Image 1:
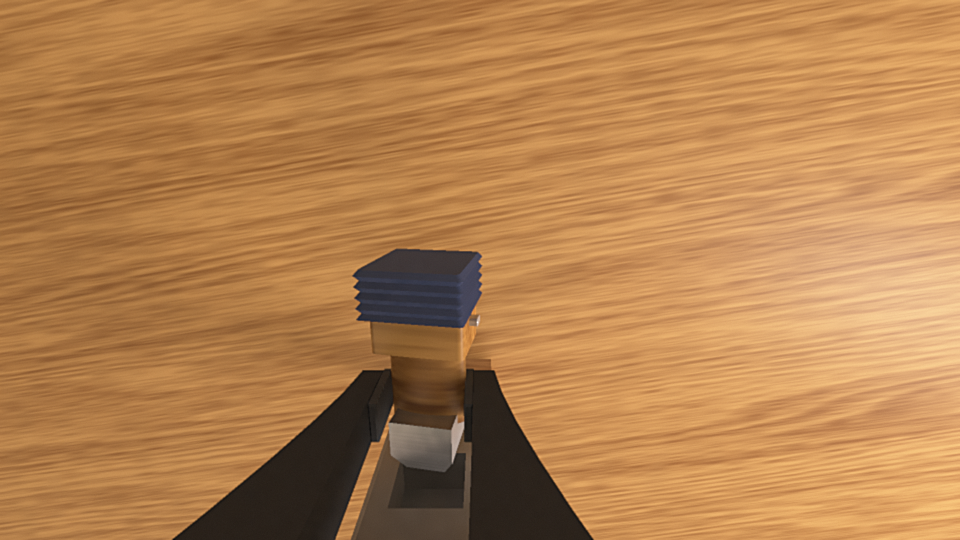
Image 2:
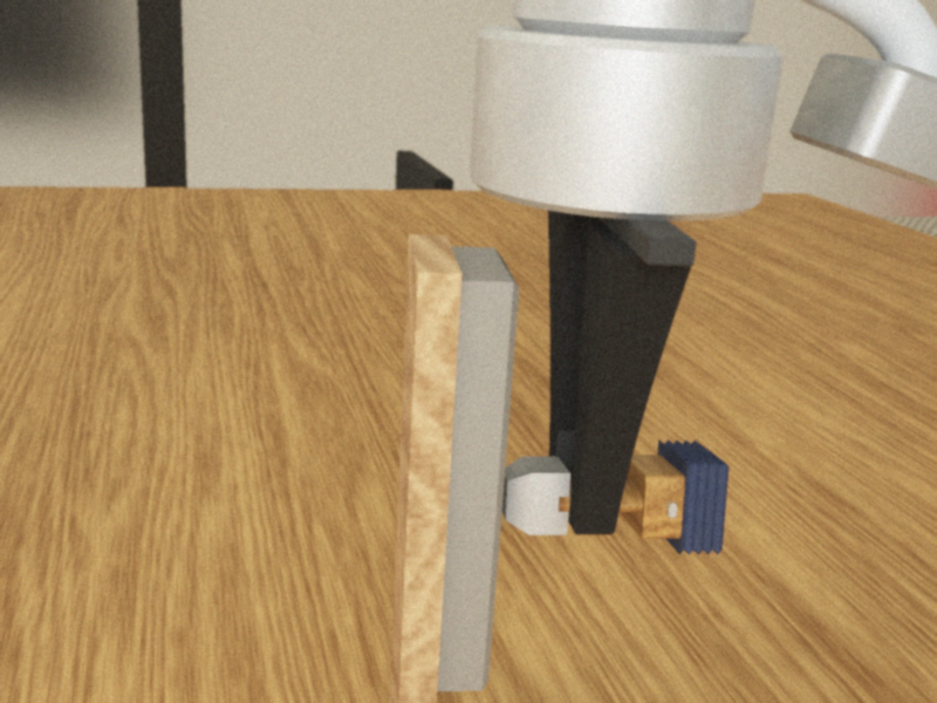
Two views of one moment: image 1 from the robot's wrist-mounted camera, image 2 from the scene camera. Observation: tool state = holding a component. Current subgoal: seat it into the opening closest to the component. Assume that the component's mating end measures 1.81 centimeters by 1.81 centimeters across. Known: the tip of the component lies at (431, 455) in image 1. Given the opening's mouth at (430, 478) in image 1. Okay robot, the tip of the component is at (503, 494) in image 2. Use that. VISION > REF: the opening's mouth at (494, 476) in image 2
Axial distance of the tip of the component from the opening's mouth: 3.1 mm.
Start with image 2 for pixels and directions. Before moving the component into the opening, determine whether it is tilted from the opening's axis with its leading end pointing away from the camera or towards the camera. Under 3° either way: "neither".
neither
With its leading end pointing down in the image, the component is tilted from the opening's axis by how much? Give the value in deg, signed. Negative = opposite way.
0
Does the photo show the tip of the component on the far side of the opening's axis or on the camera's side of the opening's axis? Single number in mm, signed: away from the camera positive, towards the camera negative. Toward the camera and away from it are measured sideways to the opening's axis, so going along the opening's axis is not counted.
2.8
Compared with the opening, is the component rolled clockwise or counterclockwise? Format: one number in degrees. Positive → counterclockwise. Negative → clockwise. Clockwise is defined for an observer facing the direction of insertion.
-10
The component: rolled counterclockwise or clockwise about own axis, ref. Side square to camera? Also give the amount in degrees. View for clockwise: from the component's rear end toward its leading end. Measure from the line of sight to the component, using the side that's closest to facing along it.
Counterclockwise, 17°
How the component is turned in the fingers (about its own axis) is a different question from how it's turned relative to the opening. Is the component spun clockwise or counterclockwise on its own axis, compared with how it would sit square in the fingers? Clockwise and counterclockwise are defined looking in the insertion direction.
Clockwise
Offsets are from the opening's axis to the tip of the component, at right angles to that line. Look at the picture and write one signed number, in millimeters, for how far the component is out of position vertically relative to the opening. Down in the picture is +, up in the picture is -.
+5.1 mm
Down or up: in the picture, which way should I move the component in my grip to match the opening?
up
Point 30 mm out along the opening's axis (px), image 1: (426, 389)
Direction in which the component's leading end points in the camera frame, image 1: [0.00, 0.96, 0.26]
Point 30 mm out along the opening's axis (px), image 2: (596, 477)
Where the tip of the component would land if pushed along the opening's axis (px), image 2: (493, 494)
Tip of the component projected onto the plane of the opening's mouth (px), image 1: (431, 463)
